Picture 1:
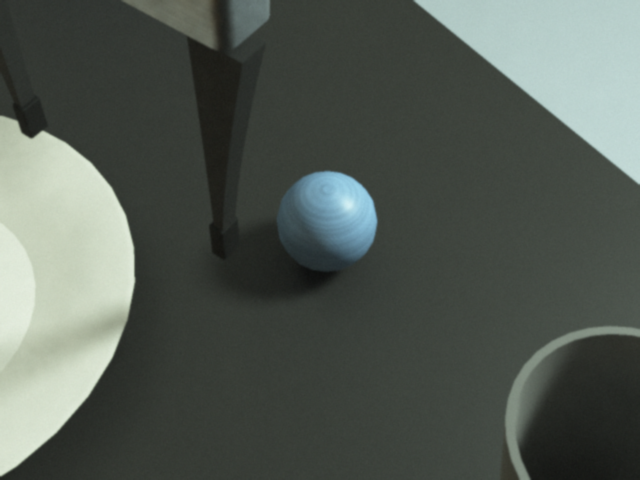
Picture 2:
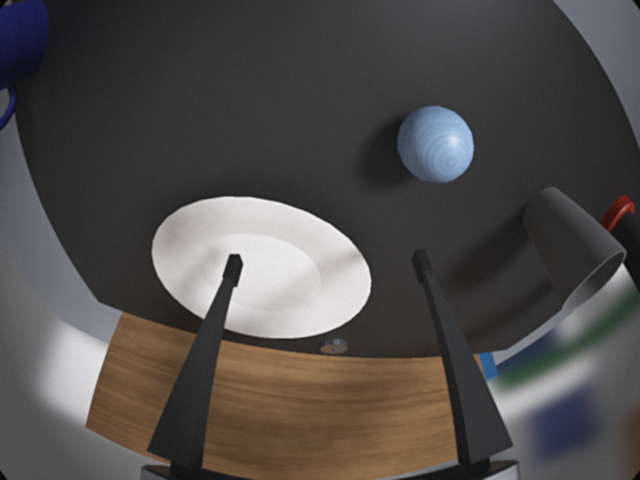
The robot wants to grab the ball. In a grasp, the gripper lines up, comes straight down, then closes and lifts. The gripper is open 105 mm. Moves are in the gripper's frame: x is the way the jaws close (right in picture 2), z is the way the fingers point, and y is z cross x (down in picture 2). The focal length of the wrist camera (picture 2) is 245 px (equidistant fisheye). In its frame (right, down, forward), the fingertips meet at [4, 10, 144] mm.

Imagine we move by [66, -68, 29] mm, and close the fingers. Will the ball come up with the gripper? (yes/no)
yes

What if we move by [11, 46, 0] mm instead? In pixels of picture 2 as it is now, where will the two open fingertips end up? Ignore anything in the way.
[272, 300] and [411, 296]

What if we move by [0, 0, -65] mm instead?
[216, 360] and [441, 356]
